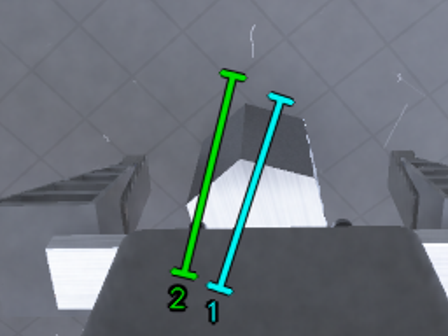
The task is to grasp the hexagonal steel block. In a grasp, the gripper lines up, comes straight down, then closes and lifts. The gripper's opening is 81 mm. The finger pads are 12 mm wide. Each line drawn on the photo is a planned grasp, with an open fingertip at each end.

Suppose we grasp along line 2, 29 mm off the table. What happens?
It's held firmly, and lifts cleanly.
